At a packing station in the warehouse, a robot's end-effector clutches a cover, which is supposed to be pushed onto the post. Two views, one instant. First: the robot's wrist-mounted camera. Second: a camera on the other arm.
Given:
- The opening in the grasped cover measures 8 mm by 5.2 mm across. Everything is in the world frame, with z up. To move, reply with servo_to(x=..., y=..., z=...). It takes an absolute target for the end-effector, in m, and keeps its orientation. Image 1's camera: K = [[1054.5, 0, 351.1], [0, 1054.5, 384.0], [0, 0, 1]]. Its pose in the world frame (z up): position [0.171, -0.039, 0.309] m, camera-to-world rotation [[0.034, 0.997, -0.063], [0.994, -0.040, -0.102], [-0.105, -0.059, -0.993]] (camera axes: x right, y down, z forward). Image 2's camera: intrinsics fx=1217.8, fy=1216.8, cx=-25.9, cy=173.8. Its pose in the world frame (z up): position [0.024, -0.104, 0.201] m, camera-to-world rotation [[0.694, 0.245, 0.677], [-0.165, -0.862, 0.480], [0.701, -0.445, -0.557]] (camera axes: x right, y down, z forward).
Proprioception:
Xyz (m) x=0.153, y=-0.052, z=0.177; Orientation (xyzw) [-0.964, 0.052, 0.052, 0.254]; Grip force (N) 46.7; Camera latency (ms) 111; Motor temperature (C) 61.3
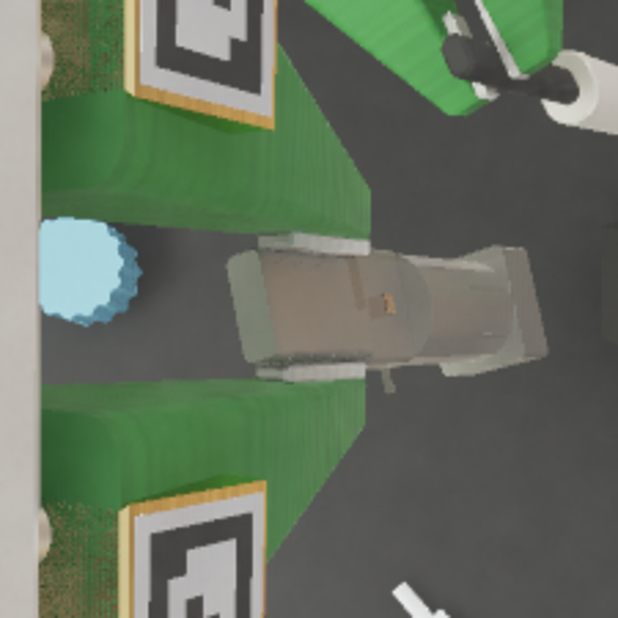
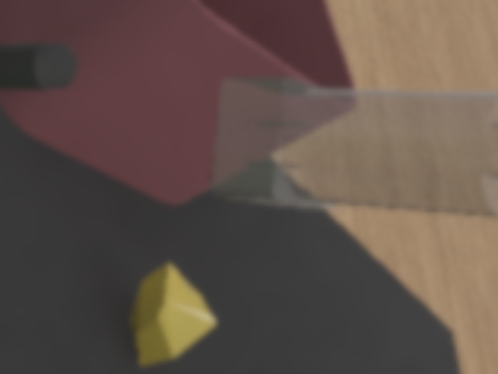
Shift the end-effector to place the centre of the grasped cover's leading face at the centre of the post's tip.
servo_to(x=0.112, y=-0.057, z=0.180)
